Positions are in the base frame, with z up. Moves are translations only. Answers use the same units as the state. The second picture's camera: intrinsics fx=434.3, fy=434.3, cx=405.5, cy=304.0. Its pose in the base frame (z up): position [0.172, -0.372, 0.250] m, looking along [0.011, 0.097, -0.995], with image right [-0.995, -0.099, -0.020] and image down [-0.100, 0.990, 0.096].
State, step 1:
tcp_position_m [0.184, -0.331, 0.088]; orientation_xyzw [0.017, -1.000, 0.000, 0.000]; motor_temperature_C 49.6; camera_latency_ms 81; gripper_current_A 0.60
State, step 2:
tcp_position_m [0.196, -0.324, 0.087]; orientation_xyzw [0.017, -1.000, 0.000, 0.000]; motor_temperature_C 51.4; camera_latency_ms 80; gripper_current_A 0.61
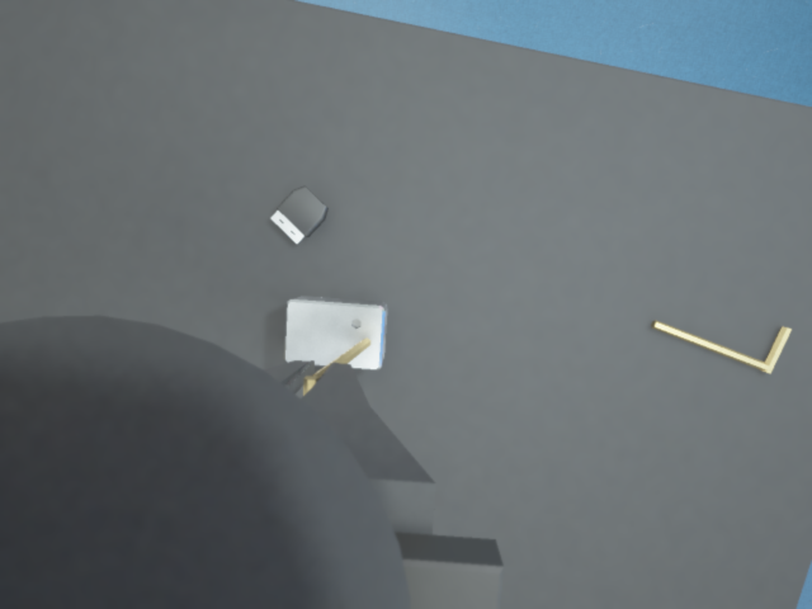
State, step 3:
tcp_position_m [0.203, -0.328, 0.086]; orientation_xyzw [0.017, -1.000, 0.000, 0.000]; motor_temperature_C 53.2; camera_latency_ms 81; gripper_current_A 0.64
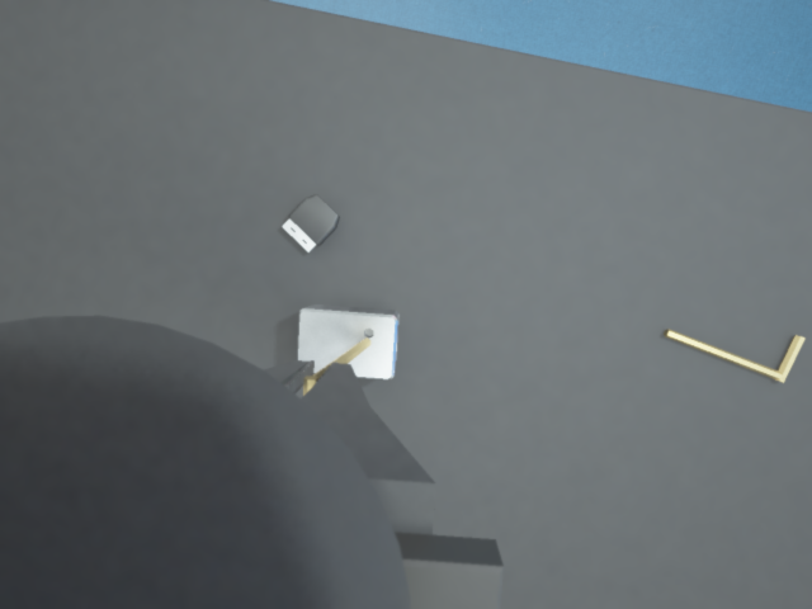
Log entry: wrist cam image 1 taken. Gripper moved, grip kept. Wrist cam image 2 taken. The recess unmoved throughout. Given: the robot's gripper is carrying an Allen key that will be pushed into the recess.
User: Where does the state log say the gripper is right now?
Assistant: [0.203, -0.328, 0.086]
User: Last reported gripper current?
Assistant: 0.64 A
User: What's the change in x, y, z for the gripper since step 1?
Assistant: [0.019, 0.003, -0.002]
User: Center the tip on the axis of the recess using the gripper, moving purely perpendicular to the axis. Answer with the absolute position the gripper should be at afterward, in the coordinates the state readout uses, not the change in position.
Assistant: [0.203, -0.332, 0.086]
